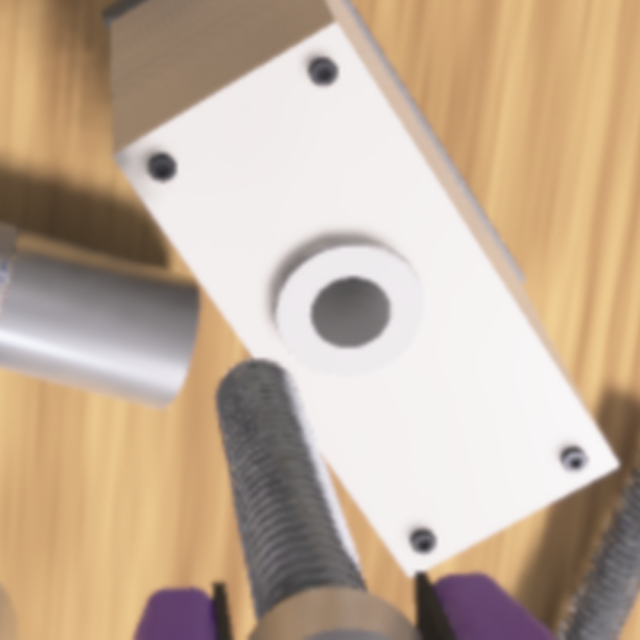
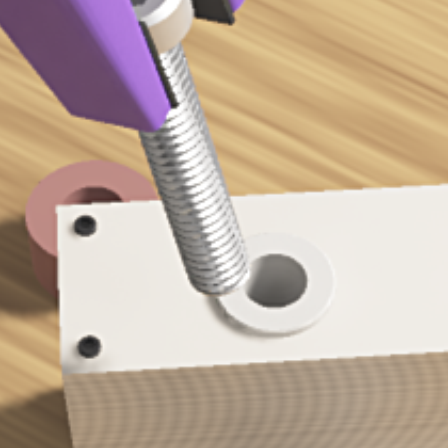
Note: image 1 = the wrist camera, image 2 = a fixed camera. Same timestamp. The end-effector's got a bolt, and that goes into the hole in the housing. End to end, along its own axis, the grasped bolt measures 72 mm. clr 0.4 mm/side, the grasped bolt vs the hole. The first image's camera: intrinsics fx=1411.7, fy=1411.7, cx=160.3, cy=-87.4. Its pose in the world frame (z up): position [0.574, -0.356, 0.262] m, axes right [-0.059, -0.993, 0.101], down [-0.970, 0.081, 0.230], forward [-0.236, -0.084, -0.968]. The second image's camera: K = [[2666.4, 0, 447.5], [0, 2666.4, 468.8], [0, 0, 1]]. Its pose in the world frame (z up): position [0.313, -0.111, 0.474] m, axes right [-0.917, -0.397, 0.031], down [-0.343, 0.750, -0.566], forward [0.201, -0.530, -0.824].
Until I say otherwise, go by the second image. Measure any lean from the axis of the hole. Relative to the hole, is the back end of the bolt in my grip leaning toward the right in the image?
No
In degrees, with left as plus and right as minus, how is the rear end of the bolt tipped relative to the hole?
+10°
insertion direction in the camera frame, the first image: [-0.03, -0.27, 0.96]
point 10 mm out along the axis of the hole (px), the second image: (273,251)
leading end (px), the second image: (220,273)
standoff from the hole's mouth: 23.5 mm
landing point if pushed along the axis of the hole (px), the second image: (224,342)
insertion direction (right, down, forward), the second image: [-0.04, 0.50, 0.87]
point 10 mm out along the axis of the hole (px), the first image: (361,349)
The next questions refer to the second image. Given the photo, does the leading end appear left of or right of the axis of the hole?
left
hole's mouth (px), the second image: (274,280)
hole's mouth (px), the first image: (350,312)
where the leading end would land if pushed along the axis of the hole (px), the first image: (241,305)
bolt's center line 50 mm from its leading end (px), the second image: (157,83)
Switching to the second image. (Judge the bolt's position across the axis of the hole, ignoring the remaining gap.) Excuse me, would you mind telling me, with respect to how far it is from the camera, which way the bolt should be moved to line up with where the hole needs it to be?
Farther from the camera
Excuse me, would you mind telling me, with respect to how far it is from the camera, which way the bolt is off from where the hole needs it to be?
Too near the camera
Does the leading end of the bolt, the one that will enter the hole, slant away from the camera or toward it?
toward
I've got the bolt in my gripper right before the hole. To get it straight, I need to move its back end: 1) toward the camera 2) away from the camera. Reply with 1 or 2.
1
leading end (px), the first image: (256,397)
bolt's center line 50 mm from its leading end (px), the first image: (309,596)
